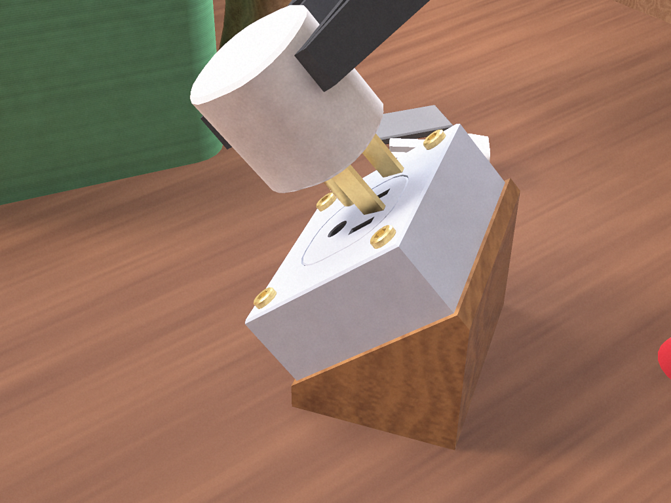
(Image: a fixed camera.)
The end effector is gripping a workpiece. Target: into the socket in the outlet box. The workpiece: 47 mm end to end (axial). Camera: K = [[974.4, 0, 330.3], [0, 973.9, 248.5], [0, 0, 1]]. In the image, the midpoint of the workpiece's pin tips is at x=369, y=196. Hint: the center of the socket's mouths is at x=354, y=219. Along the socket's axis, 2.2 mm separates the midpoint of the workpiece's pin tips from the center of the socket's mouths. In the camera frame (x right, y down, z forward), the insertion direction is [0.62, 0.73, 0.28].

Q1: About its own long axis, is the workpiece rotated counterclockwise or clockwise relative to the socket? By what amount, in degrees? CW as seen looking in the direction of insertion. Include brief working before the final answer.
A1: Across its tip, its midline runs from x=358, y=217 to x=380, y=176
Matched to the socket, that would run from x=363, y=215 to x=375, y=177
So it's rolled about 12° clockwise
Answer: 12° clockwise

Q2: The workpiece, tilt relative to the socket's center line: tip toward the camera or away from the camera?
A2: Away

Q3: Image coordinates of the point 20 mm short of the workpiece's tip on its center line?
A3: x=319, y=138

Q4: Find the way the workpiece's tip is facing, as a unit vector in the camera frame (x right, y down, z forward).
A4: [0.60, 0.65, 0.46]

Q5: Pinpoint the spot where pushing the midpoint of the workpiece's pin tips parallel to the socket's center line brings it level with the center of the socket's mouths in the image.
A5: x=375, y=203
